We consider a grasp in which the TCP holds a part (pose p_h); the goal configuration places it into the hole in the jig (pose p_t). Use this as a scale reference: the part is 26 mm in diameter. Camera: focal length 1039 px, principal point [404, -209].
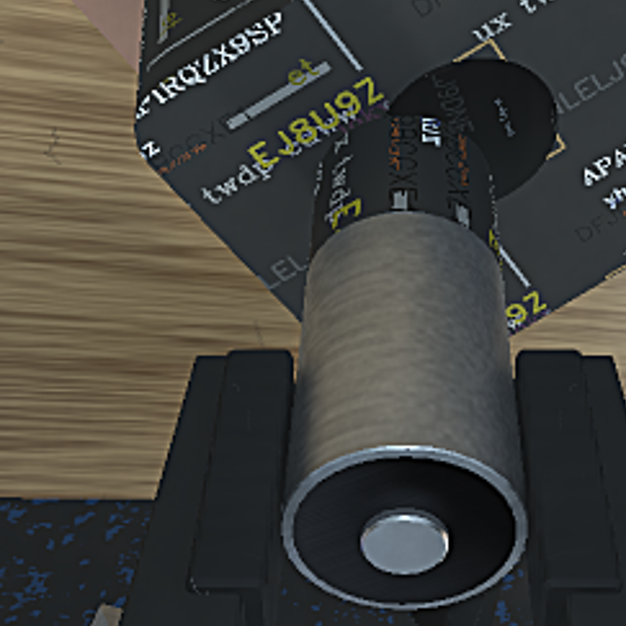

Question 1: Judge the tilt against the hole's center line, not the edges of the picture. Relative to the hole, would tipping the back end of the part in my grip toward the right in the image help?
Yes
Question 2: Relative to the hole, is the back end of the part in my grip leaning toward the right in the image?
No
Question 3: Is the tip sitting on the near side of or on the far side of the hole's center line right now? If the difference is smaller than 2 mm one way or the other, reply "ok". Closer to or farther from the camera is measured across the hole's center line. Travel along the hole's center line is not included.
ok
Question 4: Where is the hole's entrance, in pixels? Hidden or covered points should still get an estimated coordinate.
[468, 136]
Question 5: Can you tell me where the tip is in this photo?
[404, 183]
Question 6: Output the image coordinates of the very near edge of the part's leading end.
[382, 115]
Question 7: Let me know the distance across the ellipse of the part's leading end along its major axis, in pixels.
174 px
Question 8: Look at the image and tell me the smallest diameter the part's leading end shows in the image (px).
135 px
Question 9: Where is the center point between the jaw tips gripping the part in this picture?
[404, 386]
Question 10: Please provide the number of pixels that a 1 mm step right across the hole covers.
6.5
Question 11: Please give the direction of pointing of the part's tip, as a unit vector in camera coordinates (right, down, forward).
[0.00, -0.38, 0.92]
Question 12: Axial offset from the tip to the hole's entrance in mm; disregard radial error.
4.7 mm
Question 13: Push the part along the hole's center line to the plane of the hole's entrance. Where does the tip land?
[398, 161]
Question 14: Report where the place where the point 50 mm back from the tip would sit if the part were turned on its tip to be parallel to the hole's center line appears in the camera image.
[492, 523]
